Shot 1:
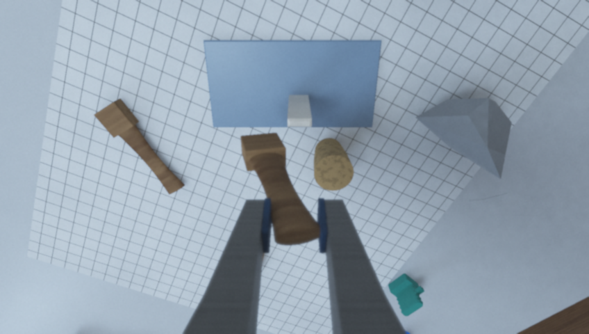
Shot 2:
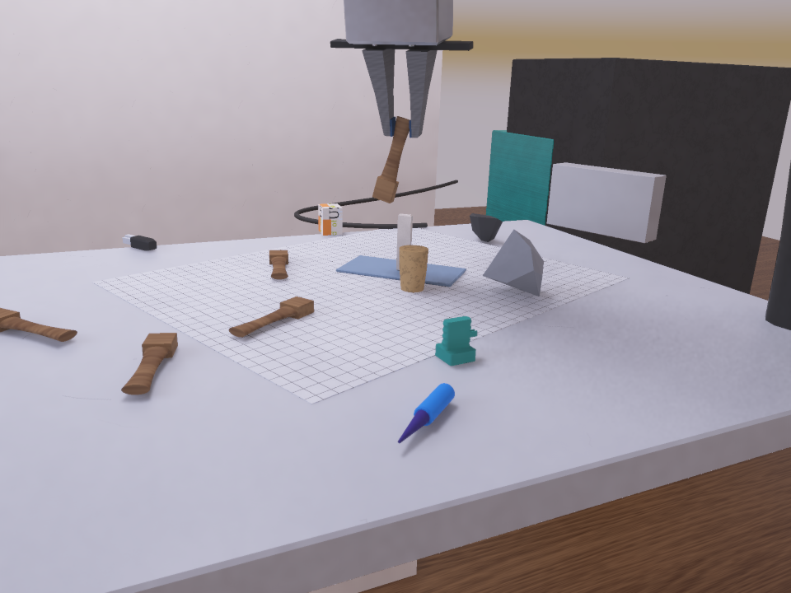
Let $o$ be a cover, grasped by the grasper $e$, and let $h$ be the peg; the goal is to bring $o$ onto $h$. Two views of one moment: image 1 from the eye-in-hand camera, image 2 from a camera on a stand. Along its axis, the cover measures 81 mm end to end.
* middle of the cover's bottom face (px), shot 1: (259, 143)
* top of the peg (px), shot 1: (299, 123)
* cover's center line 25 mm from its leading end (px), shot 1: (267, 162)
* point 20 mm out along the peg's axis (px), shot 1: (300, 135)
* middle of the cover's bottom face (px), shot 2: (382, 199)
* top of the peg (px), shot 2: (405, 214)
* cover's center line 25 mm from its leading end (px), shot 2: (389, 175)
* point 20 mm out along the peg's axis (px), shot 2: (406, 194)
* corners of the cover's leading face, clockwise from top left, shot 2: (371, 196), (375, 195), (393, 201), (389, 203)
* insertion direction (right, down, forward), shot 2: [-0.03, 0.95, 0.32]
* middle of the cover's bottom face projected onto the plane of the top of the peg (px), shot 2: (382, 213)
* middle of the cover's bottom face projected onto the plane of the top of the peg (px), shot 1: (261, 134)

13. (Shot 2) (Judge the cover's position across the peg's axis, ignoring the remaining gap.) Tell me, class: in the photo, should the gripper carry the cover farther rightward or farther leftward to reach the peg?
It should carry it farther rightward.

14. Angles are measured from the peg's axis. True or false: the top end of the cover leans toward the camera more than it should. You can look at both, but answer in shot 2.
True

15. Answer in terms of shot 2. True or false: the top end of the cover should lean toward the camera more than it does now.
False

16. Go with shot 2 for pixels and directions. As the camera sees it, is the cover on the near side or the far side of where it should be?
the far side

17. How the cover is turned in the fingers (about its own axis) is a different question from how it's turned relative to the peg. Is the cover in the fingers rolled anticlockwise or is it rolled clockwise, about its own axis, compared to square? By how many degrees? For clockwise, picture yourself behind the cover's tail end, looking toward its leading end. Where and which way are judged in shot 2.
0 deg

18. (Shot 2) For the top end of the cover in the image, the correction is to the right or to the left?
left

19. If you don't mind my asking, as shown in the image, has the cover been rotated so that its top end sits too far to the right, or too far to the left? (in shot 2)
Its top end sits 14° too far to the right.

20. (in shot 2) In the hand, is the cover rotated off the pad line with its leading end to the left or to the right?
left

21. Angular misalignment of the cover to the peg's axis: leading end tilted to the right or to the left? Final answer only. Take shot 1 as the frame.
left
